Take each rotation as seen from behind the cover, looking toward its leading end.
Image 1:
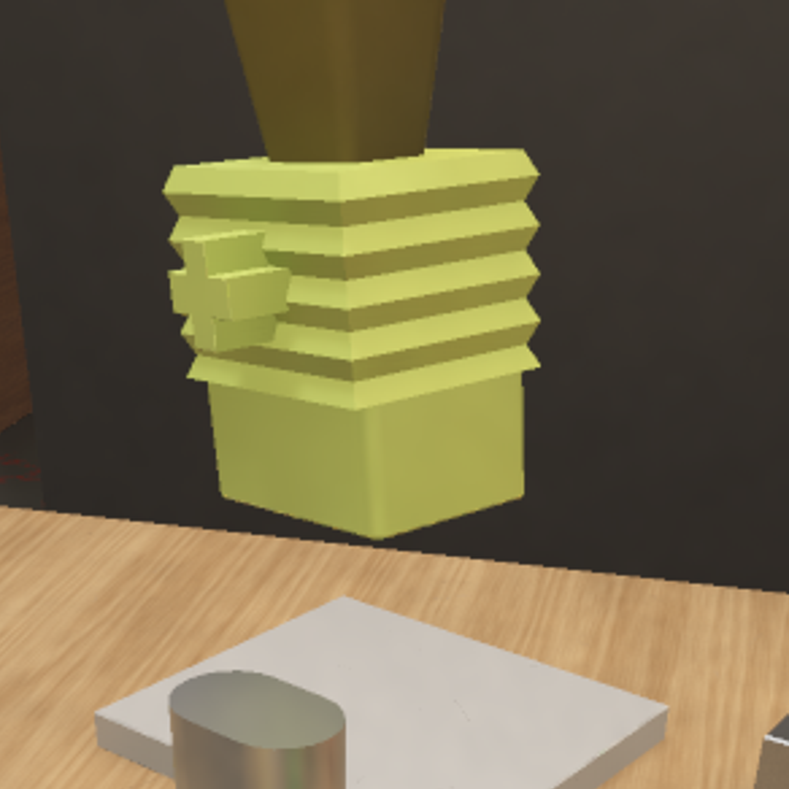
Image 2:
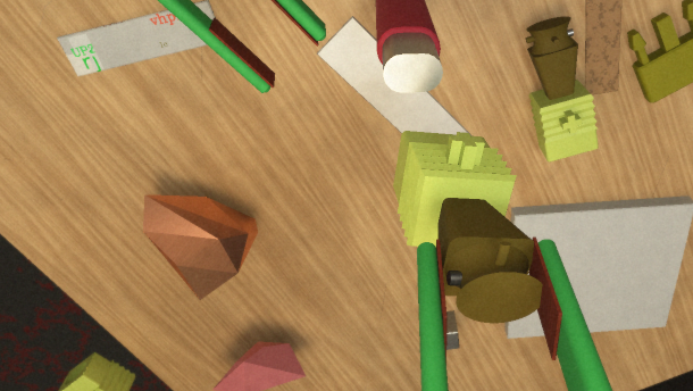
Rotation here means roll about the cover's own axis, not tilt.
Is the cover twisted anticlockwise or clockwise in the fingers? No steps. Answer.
clockwise
